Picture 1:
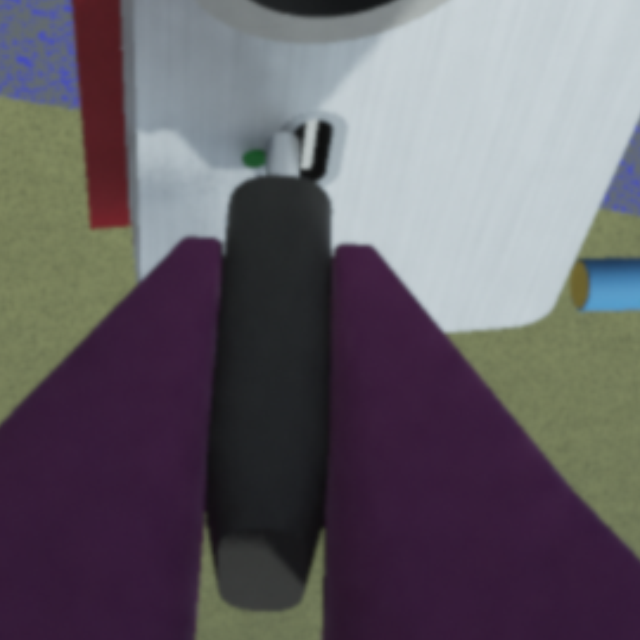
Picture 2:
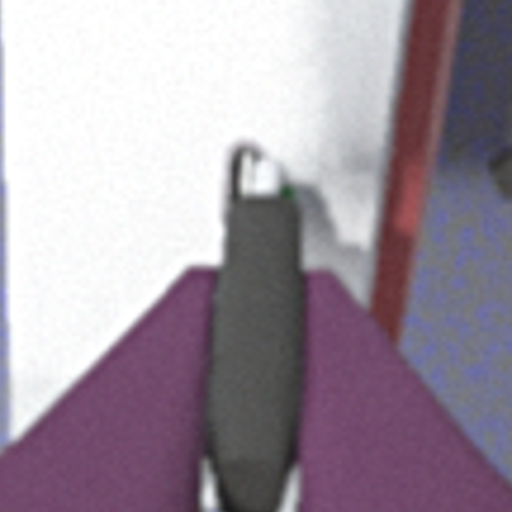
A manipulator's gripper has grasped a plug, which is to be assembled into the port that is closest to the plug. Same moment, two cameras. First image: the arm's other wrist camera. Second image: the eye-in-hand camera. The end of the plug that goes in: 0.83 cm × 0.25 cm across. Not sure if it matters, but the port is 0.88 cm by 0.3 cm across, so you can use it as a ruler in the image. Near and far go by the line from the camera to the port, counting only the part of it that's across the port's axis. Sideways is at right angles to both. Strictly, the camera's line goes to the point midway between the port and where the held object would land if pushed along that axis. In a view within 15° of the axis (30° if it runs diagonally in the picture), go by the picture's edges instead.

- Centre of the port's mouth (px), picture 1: (310, 152)
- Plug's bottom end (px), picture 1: (281, 173)
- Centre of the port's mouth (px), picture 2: (243, 188)
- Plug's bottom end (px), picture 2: (264, 192)
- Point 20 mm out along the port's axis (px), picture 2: (199, 263)
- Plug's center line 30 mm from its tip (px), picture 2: (253, 415)
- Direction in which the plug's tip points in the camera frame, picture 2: [0.07, -0.72, 0.69]
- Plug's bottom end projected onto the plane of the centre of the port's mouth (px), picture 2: (267, 187)
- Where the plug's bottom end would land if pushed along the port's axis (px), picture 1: (279, 158)
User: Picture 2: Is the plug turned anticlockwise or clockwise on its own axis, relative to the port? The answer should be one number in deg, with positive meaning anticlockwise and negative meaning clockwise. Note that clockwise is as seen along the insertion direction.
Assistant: +1
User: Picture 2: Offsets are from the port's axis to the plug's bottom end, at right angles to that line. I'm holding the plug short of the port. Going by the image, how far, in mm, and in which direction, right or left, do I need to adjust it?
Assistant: 2.0 mm, left
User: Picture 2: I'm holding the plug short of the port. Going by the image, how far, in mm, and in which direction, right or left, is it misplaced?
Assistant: 2.0 mm, right
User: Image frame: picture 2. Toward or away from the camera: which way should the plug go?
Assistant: Away from the camera
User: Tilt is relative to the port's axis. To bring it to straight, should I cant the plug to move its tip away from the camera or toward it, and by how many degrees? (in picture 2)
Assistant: Tip away from the camera, 13°
